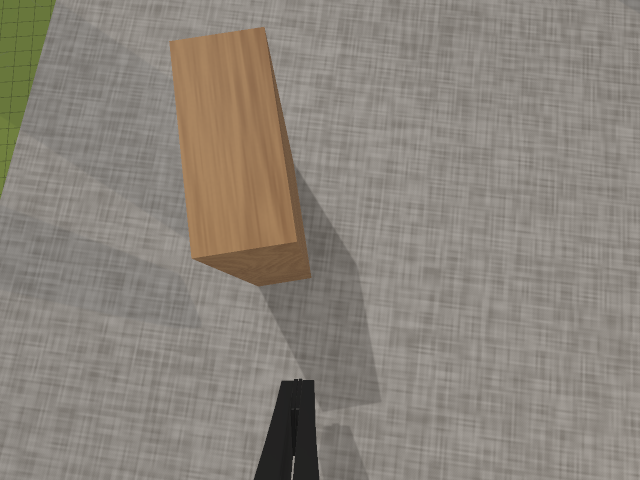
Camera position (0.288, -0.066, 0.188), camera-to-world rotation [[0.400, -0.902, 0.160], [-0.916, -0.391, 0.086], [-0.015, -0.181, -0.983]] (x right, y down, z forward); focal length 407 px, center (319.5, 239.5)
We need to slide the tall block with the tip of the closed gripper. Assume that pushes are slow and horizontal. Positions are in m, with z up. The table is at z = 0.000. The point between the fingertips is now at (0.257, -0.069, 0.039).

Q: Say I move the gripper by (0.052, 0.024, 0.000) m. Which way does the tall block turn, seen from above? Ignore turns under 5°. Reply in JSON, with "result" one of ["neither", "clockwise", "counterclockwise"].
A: {"result": "counterclockwise"}

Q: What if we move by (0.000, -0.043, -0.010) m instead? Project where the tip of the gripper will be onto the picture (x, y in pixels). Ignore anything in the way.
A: (410, 445)

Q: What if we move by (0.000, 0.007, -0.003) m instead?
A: (280, 389)
